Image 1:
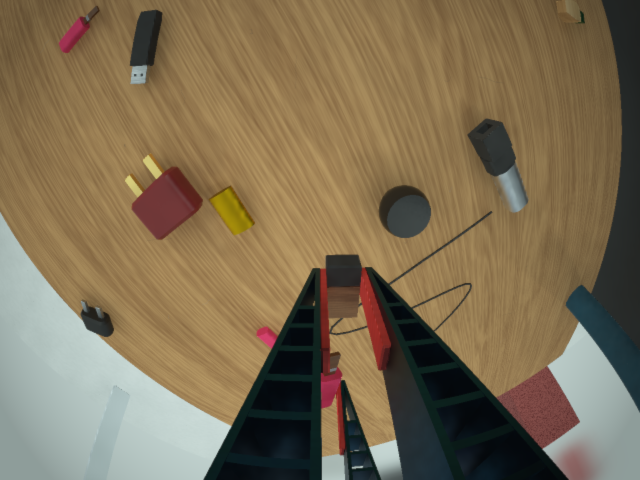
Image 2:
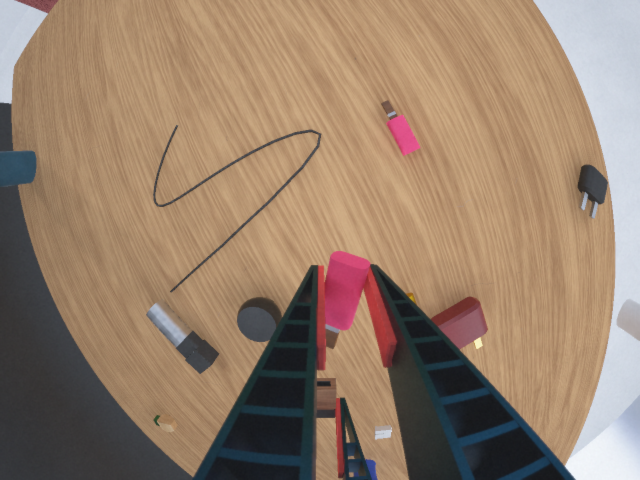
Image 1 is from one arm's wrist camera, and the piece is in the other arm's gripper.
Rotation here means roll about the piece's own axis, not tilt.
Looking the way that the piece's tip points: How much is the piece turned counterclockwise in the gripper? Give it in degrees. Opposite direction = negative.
-24
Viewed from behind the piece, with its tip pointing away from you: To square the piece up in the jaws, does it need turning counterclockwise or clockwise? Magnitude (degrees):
Counterclockwise, 24°
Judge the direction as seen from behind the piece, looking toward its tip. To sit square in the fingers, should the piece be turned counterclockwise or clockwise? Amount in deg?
Counterclockwise, 24°
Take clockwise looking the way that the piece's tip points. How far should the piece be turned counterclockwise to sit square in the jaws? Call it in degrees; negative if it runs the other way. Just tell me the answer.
+24
